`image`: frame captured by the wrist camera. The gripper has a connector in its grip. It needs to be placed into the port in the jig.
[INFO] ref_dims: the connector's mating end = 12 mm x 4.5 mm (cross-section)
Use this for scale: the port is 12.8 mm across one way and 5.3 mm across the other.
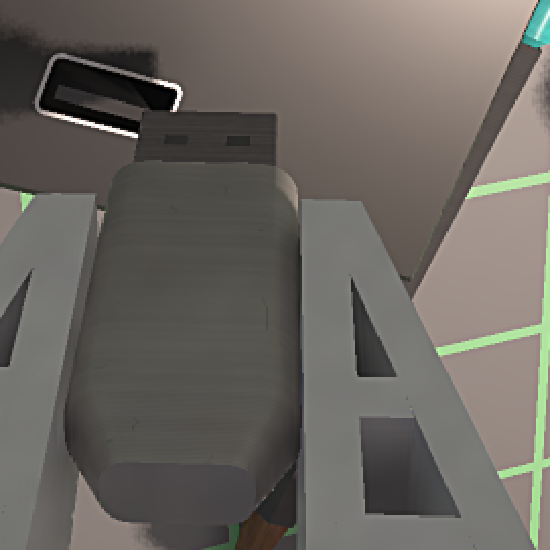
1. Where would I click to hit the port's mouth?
(108, 98)
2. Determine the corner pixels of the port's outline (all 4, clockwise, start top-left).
(55, 55), (179, 89), (159, 139), (36, 107)
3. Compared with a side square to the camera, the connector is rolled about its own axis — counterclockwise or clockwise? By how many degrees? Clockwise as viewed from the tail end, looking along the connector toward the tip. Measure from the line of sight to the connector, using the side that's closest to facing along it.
Counterclockwise, 4°
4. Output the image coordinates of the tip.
(209, 132)
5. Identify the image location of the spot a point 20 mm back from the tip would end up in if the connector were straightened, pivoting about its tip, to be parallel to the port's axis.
(293, 230)
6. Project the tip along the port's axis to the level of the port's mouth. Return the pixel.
(177, 94)
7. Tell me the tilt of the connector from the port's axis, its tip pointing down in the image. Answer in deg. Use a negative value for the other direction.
-4
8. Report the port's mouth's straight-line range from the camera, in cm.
14.1 cm
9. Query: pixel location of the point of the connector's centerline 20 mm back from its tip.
(198, 253)
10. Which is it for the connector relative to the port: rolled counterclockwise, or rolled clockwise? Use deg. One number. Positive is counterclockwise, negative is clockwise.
23
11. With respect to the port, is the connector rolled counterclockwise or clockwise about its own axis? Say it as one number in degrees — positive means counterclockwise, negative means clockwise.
23
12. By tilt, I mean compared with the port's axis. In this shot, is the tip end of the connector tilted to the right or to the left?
It's tilted to the right.
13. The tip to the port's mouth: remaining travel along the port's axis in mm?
9.6 mm
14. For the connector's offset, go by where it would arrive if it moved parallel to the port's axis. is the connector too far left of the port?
no
